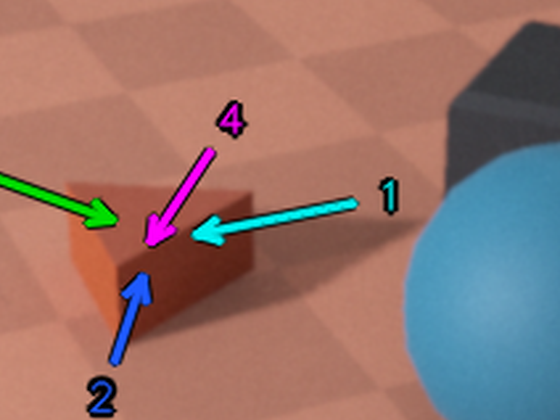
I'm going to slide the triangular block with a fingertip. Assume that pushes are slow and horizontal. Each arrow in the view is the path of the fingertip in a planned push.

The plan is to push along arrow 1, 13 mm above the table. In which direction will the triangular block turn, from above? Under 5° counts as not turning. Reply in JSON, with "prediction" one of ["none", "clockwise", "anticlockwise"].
{"prediction": "none"}
